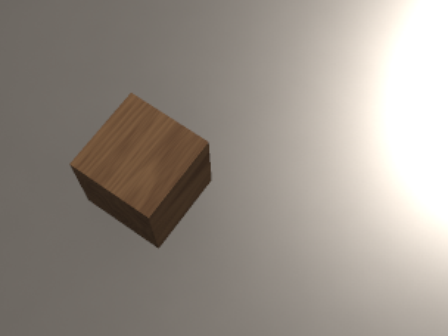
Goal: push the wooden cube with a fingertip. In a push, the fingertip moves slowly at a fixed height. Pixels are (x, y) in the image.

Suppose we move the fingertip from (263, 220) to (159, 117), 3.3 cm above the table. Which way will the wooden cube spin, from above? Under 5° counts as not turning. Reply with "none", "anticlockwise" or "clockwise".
anticlockwise
